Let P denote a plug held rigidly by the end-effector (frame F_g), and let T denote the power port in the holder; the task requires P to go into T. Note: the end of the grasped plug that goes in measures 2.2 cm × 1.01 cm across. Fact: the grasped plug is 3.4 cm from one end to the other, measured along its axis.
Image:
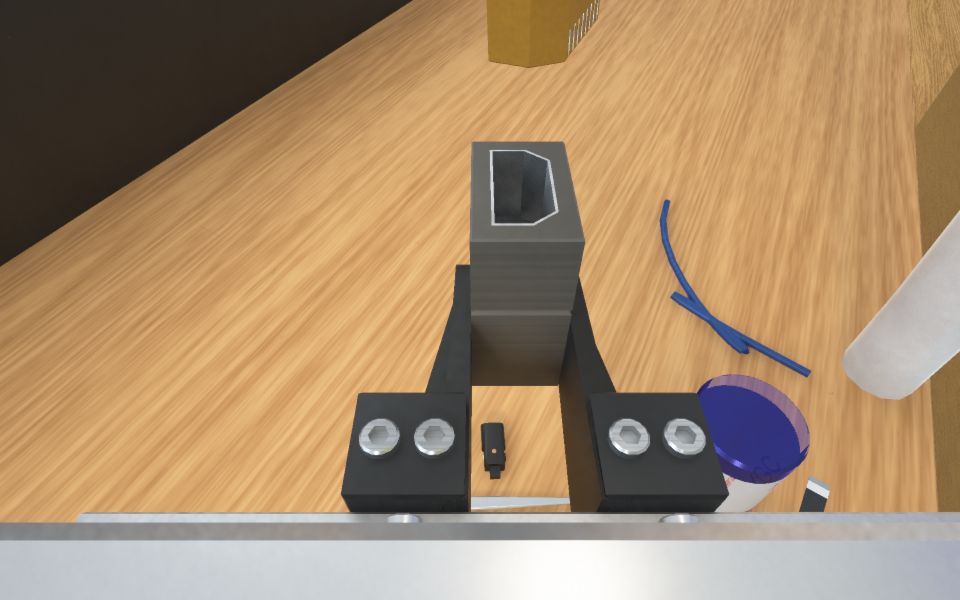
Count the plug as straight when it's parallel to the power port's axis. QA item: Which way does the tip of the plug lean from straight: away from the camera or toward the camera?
The tip leans 2° away from the camera.
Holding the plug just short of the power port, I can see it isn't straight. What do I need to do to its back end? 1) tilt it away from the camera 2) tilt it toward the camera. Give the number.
1
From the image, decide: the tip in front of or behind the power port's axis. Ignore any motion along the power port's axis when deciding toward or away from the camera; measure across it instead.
Behind
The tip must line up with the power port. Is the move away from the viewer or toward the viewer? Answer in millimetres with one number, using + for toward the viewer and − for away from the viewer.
3.5
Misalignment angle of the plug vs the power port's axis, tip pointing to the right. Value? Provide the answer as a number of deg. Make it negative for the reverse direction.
2
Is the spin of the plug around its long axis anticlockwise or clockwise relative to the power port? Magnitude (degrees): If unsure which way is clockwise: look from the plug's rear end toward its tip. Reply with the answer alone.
Clockwise, 25°
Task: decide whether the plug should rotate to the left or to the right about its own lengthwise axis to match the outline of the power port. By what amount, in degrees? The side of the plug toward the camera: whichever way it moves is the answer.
Right, 25°
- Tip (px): (549, 35)
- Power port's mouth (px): (522, 184)
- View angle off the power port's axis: 56°
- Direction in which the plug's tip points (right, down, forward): [0.05, 0.66, 0.75]
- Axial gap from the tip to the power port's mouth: 24.0 mm
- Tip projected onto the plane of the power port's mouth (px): (536, 174)
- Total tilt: 3°
